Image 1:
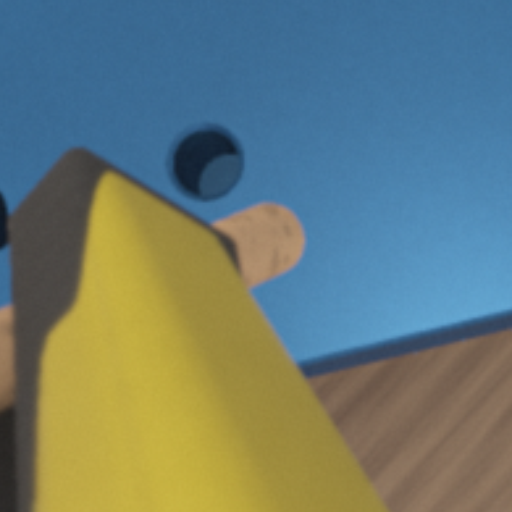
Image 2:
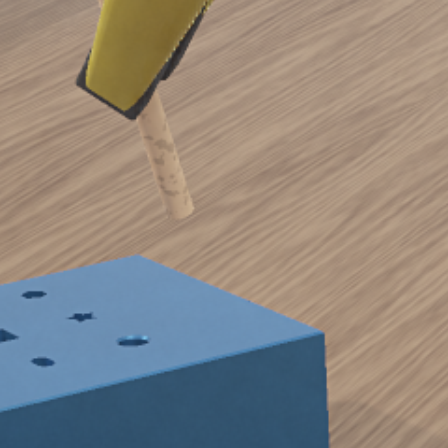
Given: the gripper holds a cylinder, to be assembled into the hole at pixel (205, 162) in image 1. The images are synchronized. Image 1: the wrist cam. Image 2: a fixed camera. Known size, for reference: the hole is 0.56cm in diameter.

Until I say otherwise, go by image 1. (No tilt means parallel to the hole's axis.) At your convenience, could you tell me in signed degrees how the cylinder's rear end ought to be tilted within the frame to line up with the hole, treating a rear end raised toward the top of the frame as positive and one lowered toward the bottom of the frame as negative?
+14°
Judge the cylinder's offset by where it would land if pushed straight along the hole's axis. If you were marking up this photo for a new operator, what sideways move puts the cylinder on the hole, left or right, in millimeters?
Left, 7.9 mm
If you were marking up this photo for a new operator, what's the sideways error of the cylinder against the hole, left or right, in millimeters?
Right, 7.9 mm
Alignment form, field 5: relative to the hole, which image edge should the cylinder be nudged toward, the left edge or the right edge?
Left edge
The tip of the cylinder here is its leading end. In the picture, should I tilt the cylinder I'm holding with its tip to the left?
Yes
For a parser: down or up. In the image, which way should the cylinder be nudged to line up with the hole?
up
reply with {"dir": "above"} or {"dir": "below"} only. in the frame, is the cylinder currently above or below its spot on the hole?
{"dir": "below"}
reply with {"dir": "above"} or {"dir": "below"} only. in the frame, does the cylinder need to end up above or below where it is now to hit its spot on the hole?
{"dir": "above"}
